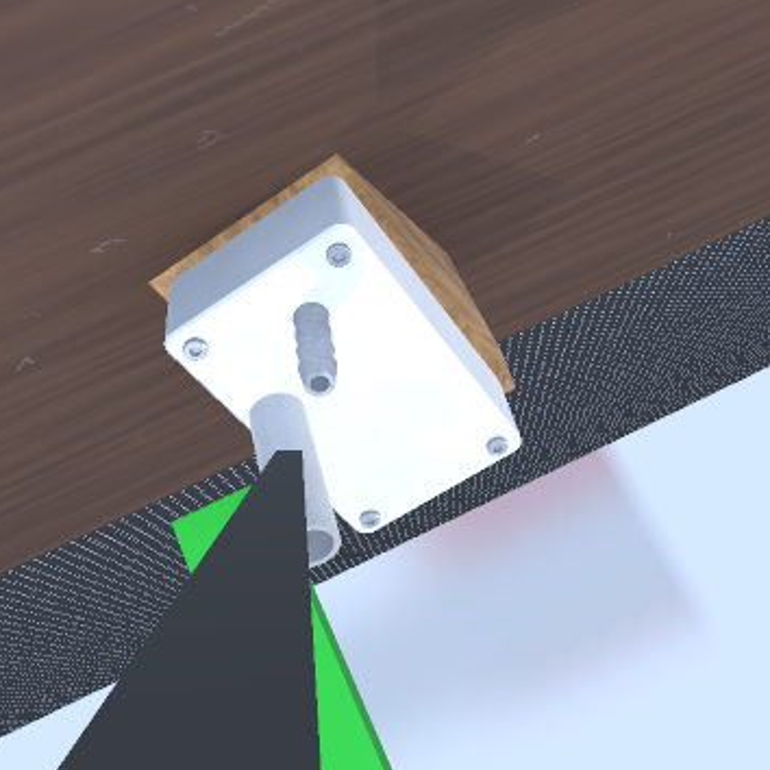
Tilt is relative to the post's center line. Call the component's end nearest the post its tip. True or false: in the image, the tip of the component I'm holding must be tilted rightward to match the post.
True
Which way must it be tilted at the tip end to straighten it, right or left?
right
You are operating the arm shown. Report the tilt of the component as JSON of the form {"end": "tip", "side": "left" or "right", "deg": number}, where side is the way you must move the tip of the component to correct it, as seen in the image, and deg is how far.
{"end": "tip", "side": "right", "deg": 6.4}
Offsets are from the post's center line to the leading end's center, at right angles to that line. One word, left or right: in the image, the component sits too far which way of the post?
left
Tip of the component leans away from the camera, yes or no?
No
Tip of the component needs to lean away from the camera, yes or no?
Yes
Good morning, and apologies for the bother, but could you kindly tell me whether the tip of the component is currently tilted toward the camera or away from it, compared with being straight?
Toward
